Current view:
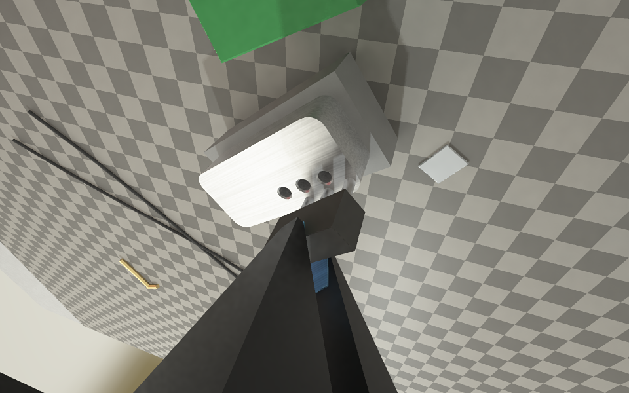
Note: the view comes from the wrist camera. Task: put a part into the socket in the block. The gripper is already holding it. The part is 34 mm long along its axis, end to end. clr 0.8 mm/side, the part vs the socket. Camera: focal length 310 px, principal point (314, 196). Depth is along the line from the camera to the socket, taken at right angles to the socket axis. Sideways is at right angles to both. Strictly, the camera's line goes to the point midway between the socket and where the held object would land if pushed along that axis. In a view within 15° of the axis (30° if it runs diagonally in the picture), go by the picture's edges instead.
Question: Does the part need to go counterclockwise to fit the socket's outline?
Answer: No
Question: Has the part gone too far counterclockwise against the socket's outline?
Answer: Yes
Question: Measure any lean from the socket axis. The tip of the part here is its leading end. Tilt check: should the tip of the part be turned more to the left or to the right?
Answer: right
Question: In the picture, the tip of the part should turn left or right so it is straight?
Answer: right
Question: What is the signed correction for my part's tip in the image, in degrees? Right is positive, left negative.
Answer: 2°
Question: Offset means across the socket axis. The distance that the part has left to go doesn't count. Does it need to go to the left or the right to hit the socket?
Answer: left
